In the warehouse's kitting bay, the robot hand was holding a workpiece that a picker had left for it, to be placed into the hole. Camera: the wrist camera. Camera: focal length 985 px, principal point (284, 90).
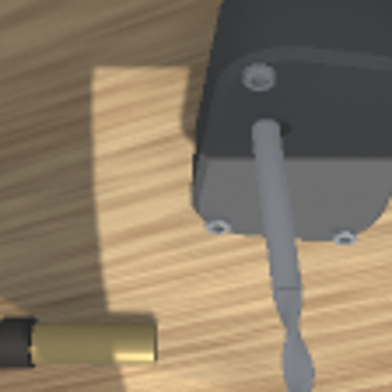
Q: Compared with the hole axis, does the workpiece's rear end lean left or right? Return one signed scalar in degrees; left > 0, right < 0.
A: -7
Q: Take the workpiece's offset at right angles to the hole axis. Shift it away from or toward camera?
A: Away
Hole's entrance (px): (276, 128)
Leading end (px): (264, 125)
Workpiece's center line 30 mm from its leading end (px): (291, 320)
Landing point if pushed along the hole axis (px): (265, 114)
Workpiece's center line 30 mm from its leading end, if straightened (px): (262, 317)
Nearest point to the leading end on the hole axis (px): (276, 138)
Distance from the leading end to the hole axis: 4 mm
